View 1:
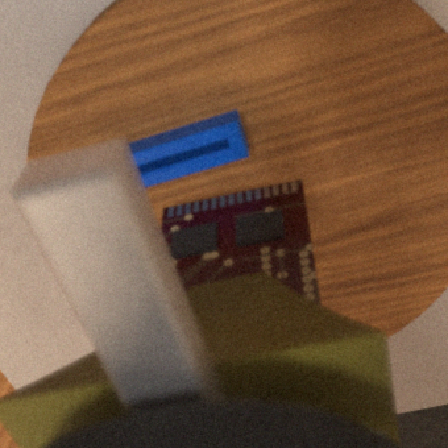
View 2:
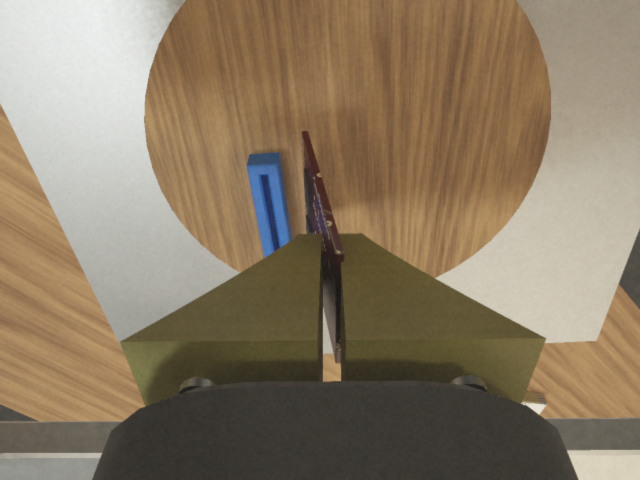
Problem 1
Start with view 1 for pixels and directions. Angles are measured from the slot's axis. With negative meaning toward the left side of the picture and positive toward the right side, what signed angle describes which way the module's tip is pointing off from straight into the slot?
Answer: -2°
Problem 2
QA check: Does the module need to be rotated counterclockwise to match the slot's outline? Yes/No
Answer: Yes
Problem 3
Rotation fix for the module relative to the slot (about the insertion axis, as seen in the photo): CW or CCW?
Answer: CCW
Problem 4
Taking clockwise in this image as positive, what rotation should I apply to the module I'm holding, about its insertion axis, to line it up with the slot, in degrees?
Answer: -3°
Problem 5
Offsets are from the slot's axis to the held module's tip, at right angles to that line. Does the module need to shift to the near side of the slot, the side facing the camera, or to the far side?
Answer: near
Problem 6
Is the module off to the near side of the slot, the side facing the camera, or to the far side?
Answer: far
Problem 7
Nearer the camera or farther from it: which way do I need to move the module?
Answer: Nearer the camera.
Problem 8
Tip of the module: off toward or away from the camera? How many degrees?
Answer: Toward, 9°
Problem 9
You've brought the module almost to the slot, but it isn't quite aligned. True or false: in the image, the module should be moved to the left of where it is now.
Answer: True
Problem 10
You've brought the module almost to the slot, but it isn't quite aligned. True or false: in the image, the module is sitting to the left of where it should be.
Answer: False
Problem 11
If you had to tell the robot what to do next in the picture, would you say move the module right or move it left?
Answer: I'd say move it left.
